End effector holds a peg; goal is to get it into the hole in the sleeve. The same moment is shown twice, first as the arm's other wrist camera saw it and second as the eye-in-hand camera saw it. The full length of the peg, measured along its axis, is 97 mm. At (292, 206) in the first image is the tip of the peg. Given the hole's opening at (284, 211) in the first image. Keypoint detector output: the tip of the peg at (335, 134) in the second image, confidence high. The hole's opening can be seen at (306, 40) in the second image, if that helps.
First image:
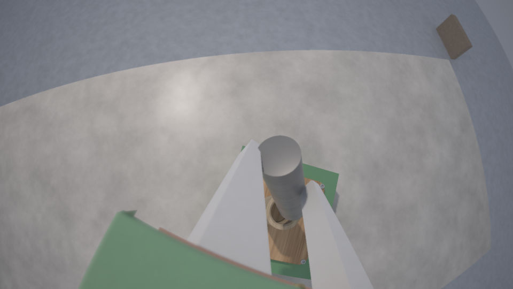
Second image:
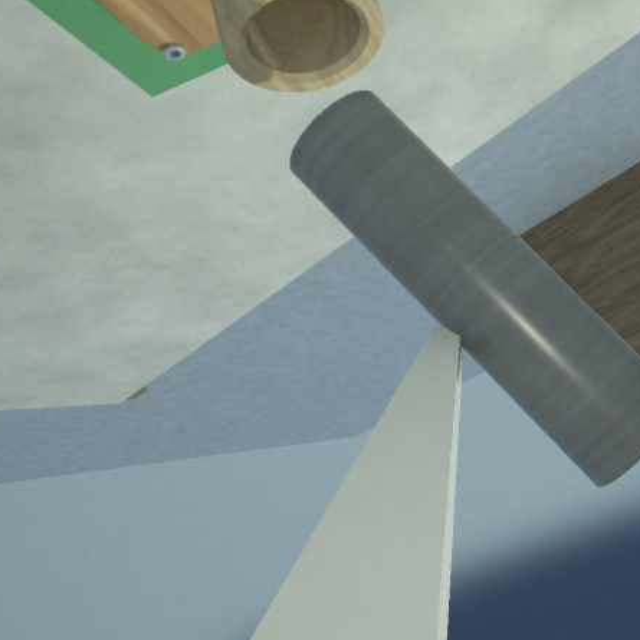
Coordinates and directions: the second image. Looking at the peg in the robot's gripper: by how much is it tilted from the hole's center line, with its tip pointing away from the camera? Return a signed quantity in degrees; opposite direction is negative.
-7
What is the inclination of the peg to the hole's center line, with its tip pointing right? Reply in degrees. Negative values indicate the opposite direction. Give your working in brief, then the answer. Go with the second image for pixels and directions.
Tip at (335, 134)
50 mm back along its center line: (487, 288)
If it were straight, that would be at (395, 333)
The difference has a component of 103.0 px right
At about 4.67 px/mm, that's 103.0 / 4.67 = 22.1 mm
Its tail end leans asin(22.1 / 50) = 26° that way, so its tip points left
So: -26
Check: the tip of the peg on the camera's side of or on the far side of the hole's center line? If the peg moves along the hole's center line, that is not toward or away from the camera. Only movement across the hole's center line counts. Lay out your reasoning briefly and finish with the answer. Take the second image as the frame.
The second image: tip at (335, 134), hole at (306, 40)
The first image: tip at (292, 206), hole at (284, 211)
Let g be the gap along the axis, d the offset away from the second image's camera, and s the offset to the right in the second image
s ≈ 0.0 mm
In the second image it looks 21.0 mm out along the axis: 0.76 g + 0.65 d = 21.0
In the first image it looks -5.6 mm across the axis (down is positive): -0.94 d - 0.35 s = -5.6
Solving: g = 22.5 mm, d = 6.0 mm
So: Far side
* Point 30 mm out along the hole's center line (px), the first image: (291, 212)
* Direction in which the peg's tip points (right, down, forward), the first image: [0.22, 0.53, 0.82]
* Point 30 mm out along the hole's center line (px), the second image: (339, 147)
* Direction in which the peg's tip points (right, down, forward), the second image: [-0.70, -0.71, 0.12]
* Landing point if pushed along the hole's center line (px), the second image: (311, 57)
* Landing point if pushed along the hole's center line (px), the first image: (287, 206)
